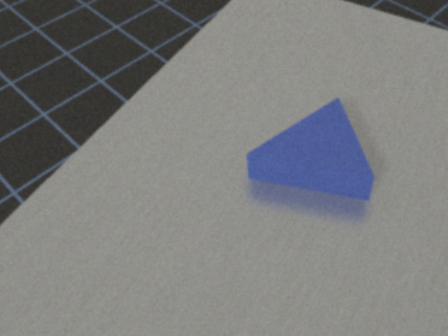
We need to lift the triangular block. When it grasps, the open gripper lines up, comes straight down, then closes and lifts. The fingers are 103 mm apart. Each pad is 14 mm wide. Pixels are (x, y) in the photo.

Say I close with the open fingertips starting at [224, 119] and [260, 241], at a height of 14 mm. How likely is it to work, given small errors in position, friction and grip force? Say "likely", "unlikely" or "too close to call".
too close to call
